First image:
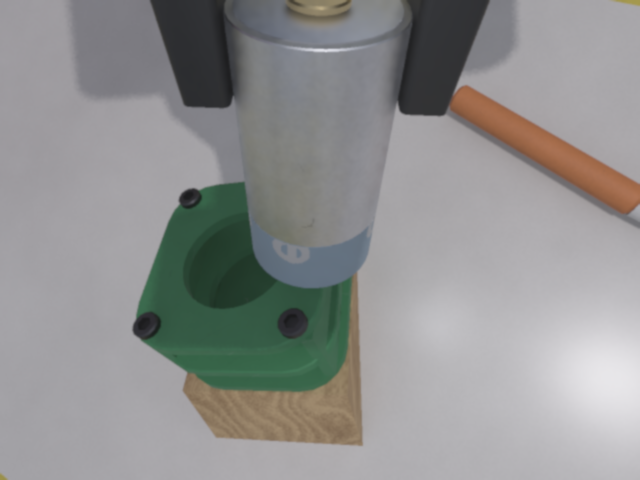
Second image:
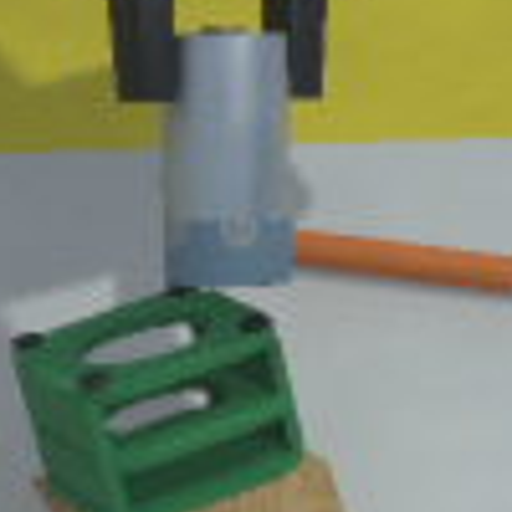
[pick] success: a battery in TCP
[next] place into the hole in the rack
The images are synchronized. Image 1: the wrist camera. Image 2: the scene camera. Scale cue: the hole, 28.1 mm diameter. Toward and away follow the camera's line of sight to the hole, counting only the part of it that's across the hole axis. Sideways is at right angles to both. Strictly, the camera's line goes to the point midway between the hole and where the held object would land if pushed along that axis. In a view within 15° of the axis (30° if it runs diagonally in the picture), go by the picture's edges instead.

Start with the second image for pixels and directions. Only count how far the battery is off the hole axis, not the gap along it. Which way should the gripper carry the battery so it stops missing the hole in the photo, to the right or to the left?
It should carry it to the left.
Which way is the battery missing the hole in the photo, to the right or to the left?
It's missing it to the right.
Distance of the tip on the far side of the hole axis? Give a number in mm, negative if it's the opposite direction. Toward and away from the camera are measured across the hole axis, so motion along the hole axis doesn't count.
+6.7
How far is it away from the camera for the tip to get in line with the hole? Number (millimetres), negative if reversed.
-6.7
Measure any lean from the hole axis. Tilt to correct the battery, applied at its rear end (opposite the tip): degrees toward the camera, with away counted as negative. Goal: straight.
11°
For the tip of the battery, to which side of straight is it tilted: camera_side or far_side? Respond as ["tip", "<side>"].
["tip", "camera_side"]
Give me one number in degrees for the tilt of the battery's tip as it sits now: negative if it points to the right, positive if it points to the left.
+12°
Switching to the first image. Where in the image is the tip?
(311,241)
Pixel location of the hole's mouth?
(235,257)
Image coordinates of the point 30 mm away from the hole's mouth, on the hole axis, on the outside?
(173,172)
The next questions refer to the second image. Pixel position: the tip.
(229,283)
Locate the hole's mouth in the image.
(143,337)
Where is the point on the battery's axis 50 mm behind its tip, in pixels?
(222,33)
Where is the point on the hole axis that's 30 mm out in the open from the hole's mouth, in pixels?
(107,196)
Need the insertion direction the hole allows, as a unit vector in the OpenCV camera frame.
[0.20, 0.89, 0.41]
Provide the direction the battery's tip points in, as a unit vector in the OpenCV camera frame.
[0.01, 0.98, 0.21]
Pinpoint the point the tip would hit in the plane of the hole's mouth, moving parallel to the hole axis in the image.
(234,305)
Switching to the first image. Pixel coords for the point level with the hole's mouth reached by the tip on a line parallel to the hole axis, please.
(316,252)
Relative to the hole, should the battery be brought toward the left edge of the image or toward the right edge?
It should be brought toward the left edge.
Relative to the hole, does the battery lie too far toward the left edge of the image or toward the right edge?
It lies too far toward the right edge.
